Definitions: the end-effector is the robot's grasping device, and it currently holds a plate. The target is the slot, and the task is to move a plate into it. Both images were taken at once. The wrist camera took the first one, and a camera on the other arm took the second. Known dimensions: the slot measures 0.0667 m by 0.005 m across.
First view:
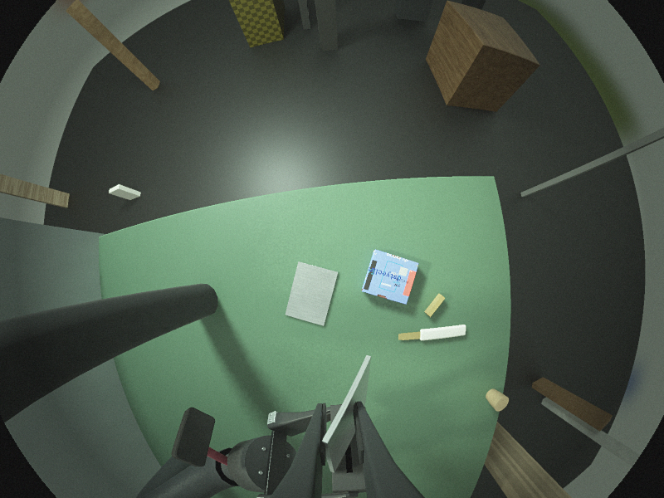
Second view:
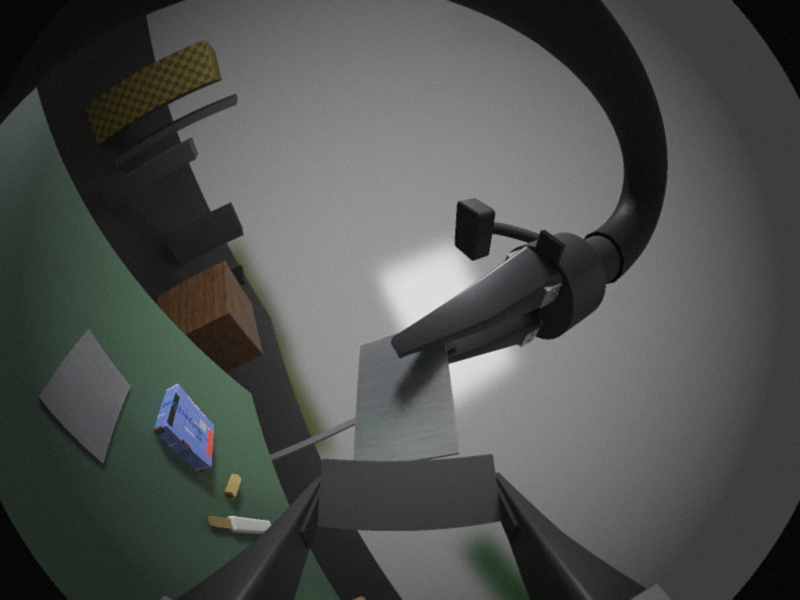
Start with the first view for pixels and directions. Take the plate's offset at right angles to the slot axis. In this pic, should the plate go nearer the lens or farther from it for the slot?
Farther
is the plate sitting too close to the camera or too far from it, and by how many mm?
too close to the camera, 3.2 mm
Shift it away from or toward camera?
Away
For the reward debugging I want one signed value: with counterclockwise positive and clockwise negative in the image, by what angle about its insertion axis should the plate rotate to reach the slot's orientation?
26°
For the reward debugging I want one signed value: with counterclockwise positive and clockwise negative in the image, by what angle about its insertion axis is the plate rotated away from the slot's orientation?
-26°
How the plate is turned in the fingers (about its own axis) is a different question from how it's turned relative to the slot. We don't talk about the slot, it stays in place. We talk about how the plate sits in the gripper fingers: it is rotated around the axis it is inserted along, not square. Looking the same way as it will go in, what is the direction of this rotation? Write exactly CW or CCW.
CW
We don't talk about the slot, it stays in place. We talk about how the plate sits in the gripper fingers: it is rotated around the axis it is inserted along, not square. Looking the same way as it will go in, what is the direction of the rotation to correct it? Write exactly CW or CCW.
CCW
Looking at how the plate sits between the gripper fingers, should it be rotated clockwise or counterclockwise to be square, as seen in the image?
Counterclockwise
